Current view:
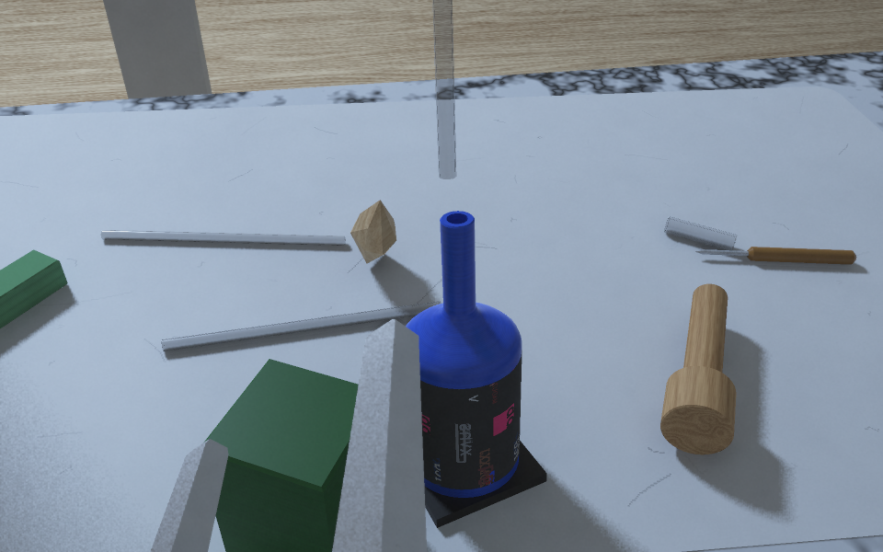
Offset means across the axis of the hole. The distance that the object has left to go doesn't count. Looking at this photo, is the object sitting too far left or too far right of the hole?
It's sitting too far left.
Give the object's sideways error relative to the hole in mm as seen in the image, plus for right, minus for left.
-2 mm
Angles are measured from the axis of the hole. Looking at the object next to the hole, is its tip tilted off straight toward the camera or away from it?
Its tip is tilted off toward the camera.
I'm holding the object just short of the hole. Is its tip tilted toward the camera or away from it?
Toward the camera.
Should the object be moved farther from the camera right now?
Yes
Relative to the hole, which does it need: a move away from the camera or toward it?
away
